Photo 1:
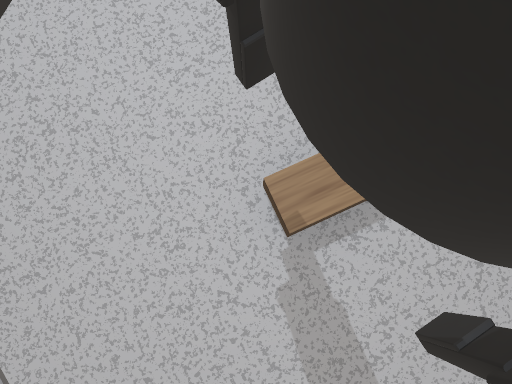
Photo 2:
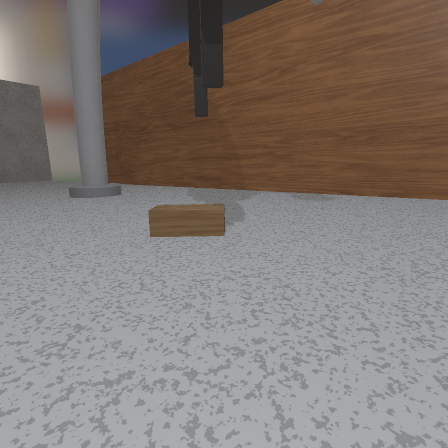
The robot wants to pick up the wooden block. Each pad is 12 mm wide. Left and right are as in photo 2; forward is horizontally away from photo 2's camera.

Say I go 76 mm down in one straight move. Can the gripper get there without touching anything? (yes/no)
yes
